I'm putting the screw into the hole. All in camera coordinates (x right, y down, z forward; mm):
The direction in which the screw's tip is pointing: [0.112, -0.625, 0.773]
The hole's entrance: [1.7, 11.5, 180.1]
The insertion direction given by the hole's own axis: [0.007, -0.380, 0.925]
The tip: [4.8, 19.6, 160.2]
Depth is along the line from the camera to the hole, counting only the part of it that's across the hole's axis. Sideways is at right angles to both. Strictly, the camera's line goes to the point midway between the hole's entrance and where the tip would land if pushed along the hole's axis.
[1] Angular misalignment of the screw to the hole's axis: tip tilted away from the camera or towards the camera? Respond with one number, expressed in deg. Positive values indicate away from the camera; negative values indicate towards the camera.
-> -16.4
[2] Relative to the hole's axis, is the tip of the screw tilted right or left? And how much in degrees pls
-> Right, 6.5 deg
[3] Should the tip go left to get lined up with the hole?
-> Yes
